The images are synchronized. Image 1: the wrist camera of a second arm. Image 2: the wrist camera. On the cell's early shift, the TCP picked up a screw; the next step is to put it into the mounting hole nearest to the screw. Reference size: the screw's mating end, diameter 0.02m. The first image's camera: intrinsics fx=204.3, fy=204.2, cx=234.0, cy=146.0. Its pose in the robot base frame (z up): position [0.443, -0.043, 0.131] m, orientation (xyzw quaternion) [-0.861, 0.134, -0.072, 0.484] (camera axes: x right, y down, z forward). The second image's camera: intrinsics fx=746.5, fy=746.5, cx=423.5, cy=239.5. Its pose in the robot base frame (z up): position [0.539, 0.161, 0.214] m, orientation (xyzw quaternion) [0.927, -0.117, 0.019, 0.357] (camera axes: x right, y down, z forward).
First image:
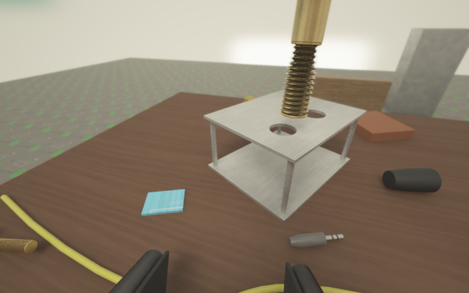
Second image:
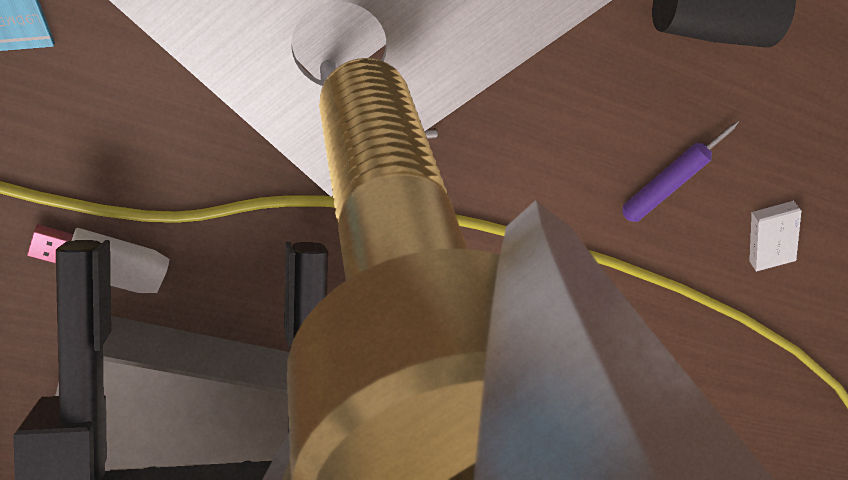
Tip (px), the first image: (293,114)

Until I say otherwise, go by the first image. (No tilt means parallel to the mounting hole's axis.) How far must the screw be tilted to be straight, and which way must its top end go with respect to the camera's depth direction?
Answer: 5 degrees, top end toward the camera

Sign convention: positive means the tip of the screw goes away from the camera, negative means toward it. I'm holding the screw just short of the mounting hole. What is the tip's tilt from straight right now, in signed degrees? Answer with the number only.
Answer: -5
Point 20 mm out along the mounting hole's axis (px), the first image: (286,105)
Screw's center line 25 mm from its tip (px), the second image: (379,157)

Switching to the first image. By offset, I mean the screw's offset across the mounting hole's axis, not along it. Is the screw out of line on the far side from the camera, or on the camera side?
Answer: On the camera side, 3.2 mm.

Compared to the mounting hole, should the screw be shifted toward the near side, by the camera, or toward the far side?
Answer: Toward the far side, 3.2 mm.
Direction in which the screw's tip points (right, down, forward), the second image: [-0.18, -0.59, 0.79]
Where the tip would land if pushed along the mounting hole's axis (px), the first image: (290,132)
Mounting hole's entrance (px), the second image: (339,47)

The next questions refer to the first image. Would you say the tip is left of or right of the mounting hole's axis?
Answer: Right

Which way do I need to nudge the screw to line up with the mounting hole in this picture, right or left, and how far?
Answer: Left, 6.1 mm
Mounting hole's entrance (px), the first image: (282,129)
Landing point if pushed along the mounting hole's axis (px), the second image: (360,66)

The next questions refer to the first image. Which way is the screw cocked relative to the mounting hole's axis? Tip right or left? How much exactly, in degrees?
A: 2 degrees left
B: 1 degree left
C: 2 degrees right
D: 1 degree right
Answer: A
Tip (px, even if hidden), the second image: (364,99)
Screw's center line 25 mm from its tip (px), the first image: (299,79)
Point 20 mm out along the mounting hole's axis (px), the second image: (342,92)

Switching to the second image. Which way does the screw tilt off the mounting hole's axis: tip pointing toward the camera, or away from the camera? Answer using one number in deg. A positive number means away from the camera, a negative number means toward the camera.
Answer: 4

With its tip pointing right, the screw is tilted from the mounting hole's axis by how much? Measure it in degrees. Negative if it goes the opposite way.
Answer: -4

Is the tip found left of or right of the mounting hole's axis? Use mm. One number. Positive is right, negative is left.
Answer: 4.4

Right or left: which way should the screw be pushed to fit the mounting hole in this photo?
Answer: It should be pushed to the left.
